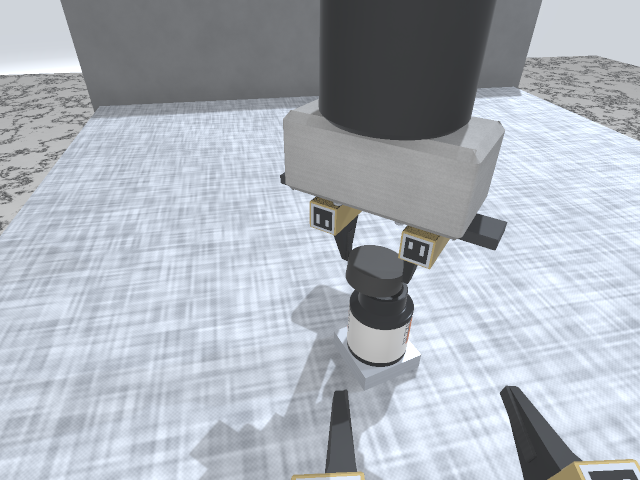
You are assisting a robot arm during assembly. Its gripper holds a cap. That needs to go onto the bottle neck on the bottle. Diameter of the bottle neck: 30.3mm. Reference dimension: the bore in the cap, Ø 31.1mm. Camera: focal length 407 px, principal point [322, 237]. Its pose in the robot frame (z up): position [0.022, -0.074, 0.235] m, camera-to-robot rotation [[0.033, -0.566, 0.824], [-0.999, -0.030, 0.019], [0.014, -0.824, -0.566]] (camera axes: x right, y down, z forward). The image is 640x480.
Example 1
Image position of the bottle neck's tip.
[383, 286]
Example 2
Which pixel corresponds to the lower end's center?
[373, 279]
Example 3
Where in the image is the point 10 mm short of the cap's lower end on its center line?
[376, 265]
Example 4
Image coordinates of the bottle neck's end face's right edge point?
[407, 289]
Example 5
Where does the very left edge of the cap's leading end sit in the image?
[345, 273]
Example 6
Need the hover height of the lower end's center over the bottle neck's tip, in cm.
0.83 cm
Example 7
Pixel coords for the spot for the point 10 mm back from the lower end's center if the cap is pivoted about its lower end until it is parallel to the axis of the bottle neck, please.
[375, 266]
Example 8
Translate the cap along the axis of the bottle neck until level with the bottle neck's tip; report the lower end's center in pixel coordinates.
[372, 289]
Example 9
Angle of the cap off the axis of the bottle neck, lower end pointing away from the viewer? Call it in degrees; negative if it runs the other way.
-4
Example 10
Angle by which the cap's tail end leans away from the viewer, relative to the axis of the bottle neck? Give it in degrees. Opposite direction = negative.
4
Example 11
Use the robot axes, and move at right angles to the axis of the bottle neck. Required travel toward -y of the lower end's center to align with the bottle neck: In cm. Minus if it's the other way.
0.73
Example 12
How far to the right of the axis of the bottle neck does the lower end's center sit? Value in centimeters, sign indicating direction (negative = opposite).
-0.67
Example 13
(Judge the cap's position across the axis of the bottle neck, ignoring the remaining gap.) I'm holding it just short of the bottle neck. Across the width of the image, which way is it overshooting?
To the left.
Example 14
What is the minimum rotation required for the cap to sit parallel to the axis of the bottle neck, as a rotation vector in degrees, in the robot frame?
[-6, -3, 0]
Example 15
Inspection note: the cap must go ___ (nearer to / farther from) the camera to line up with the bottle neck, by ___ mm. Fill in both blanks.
Farther from, 4.6 mm
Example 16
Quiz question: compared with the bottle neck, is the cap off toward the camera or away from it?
Toward it
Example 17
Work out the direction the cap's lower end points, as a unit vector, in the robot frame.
[-0.05, 0.11, -0.99]
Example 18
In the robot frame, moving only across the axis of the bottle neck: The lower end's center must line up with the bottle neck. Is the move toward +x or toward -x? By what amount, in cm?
+x, 0.35 cm
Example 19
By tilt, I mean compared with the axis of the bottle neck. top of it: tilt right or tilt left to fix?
left
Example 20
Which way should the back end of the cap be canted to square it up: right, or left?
It should be canted left.
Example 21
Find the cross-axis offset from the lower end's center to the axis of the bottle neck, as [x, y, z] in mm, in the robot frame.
[3.5, -7.3, 0.0]
